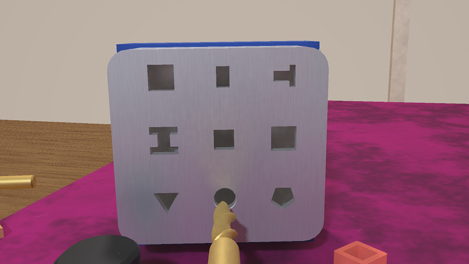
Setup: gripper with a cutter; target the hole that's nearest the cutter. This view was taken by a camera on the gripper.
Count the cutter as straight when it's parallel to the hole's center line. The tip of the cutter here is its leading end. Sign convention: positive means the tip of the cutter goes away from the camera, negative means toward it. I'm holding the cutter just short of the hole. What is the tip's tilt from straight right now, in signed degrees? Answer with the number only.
8

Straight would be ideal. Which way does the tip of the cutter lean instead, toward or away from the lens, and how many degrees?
Away from the lens, 8°

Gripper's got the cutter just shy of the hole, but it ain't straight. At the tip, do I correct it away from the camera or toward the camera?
Toward

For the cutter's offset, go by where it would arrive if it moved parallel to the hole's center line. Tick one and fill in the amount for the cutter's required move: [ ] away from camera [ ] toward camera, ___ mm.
Toward camera, 3 mm

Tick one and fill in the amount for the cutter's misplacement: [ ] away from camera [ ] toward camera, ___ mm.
Away from camera, 3 mm
